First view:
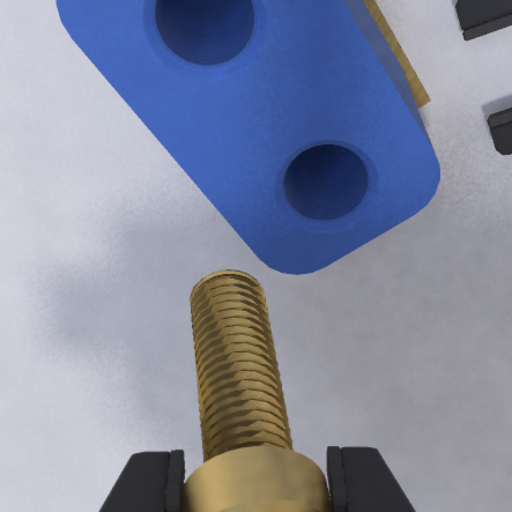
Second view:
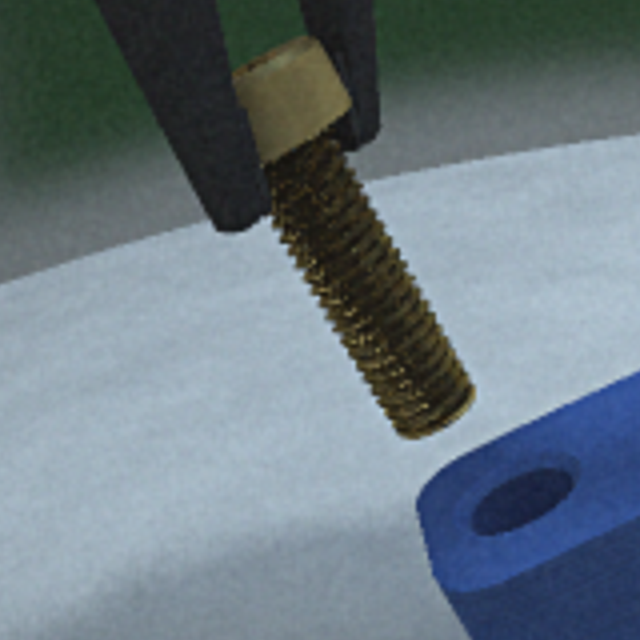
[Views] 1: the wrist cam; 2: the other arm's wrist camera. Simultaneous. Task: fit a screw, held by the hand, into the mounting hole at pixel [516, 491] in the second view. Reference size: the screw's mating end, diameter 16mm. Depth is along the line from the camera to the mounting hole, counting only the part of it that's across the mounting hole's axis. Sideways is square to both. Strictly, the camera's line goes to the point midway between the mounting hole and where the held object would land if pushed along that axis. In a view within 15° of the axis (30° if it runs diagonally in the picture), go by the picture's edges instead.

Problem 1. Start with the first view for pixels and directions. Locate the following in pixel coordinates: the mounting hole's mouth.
[327, 188]

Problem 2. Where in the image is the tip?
[227, 298]

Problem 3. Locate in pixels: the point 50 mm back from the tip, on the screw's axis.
[251, 477]

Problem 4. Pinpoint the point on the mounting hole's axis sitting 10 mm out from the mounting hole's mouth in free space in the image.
[333, 215]

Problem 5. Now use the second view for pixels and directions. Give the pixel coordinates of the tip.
[437, 412]

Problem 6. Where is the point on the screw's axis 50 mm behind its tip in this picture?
[293, 164]

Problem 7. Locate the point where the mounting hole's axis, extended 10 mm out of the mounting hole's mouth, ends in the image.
[489, 438]

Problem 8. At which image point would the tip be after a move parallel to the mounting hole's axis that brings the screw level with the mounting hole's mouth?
[449, 436]

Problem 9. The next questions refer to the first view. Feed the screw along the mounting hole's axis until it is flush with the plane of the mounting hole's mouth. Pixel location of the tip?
[226, 284]

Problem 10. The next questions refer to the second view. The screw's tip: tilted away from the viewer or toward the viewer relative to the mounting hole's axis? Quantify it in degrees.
away, 1°

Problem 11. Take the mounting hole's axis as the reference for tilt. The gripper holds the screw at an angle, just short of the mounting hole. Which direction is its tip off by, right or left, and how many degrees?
Right, 2 degrees

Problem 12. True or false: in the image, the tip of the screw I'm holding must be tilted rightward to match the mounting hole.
False

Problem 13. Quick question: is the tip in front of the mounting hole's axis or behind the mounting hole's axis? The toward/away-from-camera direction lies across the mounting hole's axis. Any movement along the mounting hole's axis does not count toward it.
behind

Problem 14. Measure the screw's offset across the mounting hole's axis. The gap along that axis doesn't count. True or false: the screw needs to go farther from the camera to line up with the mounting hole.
False
